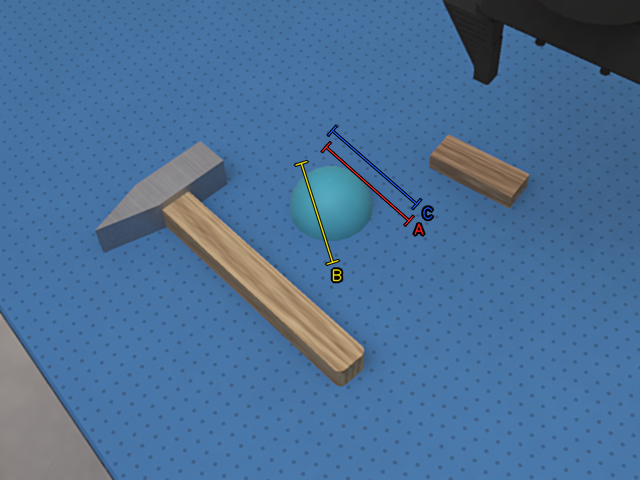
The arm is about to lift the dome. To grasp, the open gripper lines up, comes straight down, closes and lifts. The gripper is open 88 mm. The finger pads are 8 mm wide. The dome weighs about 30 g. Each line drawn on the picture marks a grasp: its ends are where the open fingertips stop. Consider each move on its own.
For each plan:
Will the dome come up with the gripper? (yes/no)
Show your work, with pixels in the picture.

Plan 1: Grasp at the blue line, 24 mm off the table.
Open fingertips: (332, 130) and (416, 204)
Way in: clear.
Between the pads: nothing. They close 13 mm to the side of it.
Answer: no

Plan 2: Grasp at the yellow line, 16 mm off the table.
Open fingertips: (301, 163) and (332, 262)
Way in: clear.
The fingers overlap it by 12 mm from their tips.
They meet a corner or a slope.
That's too steep for friction to hold.
Answer: no
